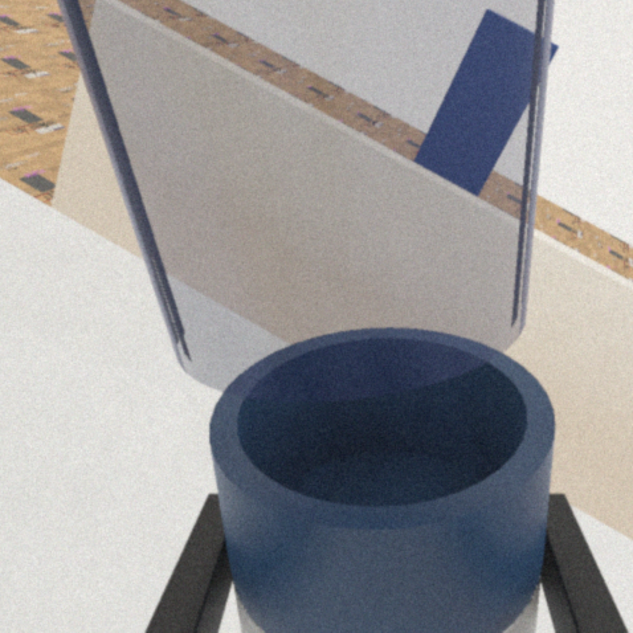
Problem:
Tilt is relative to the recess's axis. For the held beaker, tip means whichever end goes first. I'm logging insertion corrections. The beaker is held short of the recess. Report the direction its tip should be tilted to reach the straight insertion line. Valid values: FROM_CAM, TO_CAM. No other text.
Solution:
FROM_CAM

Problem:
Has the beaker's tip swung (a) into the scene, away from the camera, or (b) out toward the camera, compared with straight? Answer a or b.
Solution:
b

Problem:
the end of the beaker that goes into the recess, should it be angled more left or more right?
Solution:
left

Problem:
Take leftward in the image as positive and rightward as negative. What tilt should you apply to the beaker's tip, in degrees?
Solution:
3.3°

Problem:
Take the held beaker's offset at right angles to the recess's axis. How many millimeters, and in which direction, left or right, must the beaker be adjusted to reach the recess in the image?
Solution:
4.1 mm, right

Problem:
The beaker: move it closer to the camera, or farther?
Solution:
Farther
